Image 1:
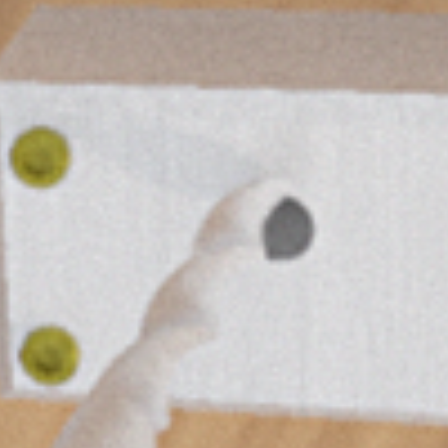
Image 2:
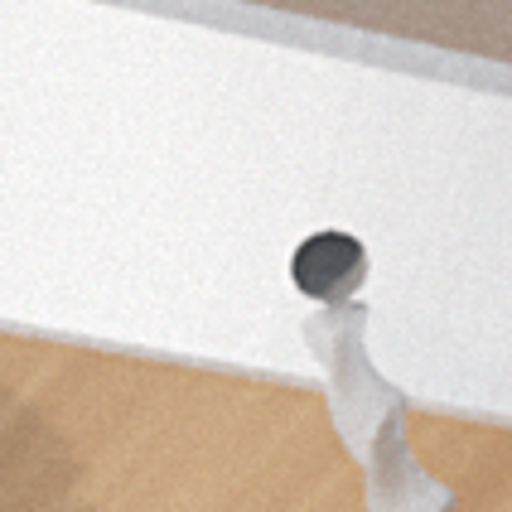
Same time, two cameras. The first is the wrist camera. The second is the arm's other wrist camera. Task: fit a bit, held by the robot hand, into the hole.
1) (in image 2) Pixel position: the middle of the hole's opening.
(329, 266)

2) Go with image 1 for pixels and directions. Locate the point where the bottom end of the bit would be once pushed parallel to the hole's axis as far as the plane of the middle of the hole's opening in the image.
(263, 188)

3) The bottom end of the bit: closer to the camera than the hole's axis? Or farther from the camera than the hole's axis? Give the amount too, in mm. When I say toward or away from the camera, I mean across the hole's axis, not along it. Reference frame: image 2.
Farther, 3.5 mm

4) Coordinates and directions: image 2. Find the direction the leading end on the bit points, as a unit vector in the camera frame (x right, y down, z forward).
[-0.28, -0.38, 0.88]

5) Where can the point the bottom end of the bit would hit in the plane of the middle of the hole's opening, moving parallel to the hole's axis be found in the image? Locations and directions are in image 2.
(332, 309)

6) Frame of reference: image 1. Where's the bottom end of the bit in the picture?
(260, 195)

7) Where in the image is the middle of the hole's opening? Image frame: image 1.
(277, 227)

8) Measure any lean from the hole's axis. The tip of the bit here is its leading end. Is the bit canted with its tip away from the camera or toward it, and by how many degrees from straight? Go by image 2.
Tip toward the camera, 2°

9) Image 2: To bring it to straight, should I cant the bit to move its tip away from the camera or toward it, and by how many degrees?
Tip away from the camera, 2°

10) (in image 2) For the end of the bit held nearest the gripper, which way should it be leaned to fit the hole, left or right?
left

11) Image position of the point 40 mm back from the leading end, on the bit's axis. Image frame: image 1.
(120, 422)

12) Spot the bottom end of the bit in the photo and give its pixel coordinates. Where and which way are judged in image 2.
(334, 318)
